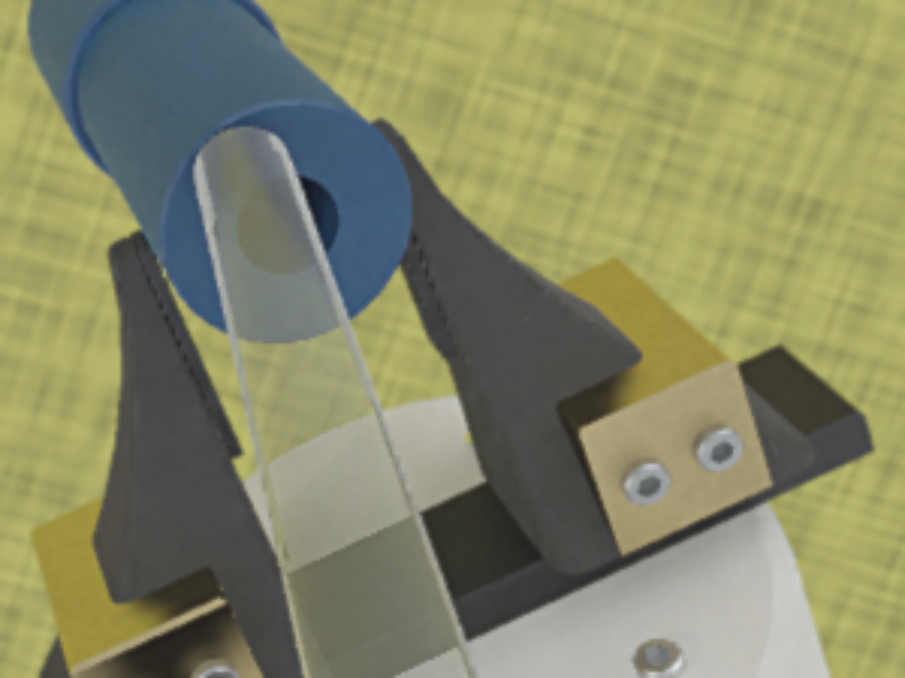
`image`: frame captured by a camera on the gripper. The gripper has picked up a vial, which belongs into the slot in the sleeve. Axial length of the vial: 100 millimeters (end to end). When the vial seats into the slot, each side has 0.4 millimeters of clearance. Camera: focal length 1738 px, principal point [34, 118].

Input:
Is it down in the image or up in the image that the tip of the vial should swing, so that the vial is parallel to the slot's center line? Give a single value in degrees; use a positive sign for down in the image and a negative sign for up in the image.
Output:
+5

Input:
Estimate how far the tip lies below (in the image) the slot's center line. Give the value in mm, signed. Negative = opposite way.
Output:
-5.9

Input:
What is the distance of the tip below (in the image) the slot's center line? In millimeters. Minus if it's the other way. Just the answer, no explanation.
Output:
-5.9

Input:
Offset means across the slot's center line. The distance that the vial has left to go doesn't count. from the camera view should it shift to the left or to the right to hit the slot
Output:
to the right

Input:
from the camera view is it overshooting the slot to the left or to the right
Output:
to the left

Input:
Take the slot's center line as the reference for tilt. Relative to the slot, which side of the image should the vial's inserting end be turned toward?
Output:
Left
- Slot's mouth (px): [288, 225]
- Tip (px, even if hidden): [241, 167]
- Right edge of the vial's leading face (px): [285, 168]
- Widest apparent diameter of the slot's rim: 105 px
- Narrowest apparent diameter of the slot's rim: 95 px
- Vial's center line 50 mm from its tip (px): [337, 496]
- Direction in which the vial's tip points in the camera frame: [0.00, -0.36, 0.93]
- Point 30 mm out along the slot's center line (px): [402, 368]

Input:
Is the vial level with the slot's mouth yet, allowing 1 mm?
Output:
Yes
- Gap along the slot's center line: 1.0 mm
